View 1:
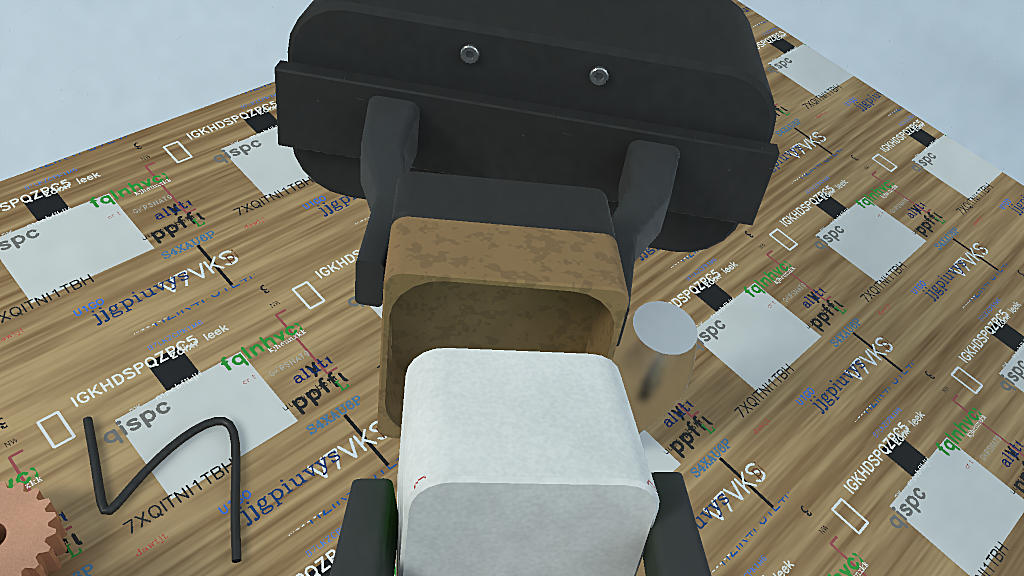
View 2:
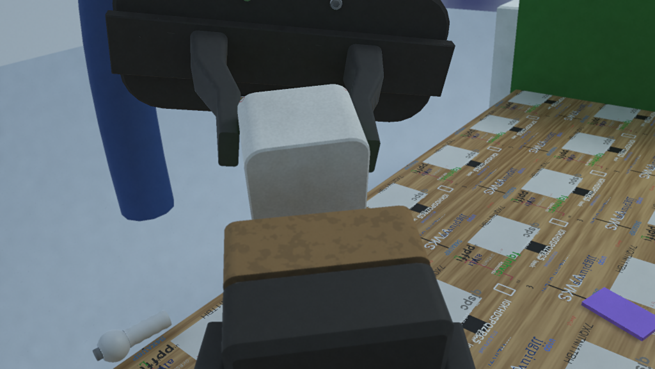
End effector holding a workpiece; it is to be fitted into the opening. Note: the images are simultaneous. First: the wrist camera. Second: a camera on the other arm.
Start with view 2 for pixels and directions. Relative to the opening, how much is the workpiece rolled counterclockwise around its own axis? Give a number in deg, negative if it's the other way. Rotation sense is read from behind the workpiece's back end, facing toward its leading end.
-0.4
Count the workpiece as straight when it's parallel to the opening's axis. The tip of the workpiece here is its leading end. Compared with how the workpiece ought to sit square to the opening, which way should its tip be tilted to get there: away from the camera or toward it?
Toward it
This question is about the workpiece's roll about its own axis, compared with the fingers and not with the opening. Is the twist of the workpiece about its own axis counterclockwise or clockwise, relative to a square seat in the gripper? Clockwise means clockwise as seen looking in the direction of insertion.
Clockwise
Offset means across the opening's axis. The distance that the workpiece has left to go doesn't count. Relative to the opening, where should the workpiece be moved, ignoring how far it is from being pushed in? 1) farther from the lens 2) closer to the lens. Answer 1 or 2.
1
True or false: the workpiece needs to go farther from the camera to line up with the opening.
True
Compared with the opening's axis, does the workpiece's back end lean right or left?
Left
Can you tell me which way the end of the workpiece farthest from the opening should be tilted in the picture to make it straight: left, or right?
Right
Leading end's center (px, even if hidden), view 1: (505, 429)
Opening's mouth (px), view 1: (495, 369)
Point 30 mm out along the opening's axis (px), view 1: (499, 498)
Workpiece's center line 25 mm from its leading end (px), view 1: (521, 555)
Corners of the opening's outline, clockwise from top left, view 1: (391, 276), (624, 295), (582, 446), (383, 434)
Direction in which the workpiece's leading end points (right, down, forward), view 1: [-0.10, -0.57, 0.82]
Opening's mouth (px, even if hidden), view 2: (320, 276)
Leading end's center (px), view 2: (309, 191)
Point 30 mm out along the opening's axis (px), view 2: (308, 200)
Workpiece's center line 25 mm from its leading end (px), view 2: (296, 136)
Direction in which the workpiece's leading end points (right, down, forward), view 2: [0.19, 0.68, -0.71]
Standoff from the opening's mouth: 23.1 mm
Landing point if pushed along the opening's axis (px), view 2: (319, 250)
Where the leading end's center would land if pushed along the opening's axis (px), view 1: (501, 334)
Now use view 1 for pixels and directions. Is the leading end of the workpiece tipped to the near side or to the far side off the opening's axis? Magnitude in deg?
Far side, 4.3°
